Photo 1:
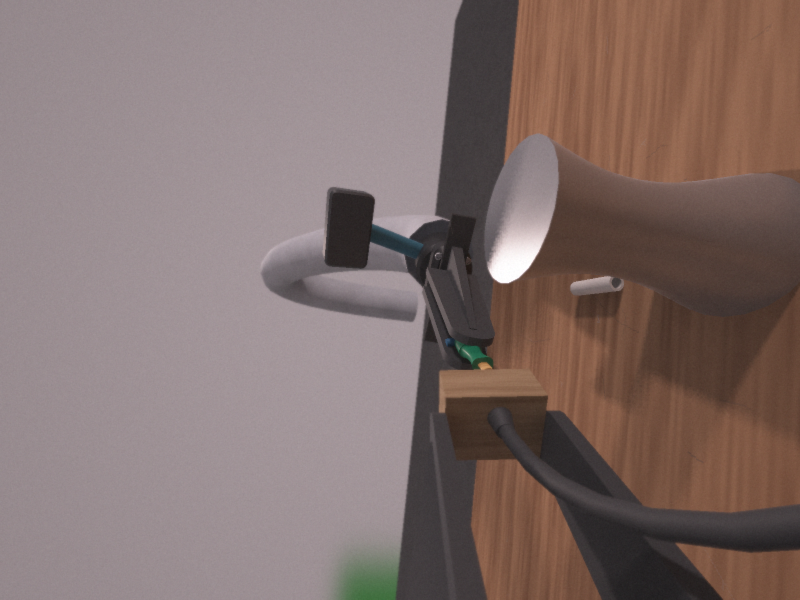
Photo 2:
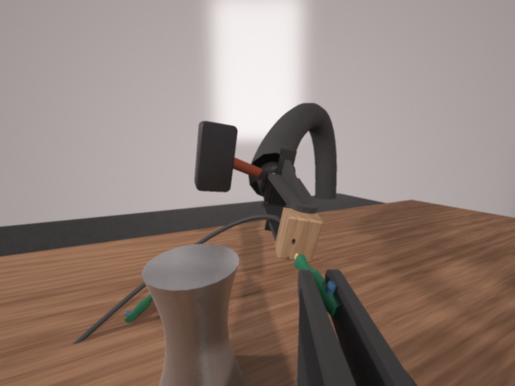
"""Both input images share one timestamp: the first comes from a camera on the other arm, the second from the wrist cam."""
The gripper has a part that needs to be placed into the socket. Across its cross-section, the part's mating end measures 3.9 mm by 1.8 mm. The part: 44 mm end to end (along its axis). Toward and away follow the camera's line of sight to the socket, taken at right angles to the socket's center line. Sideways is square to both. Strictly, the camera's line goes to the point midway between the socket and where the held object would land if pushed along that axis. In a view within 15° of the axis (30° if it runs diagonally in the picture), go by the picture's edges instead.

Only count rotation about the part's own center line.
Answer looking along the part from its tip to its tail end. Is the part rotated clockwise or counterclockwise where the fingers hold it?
Counterclockwise
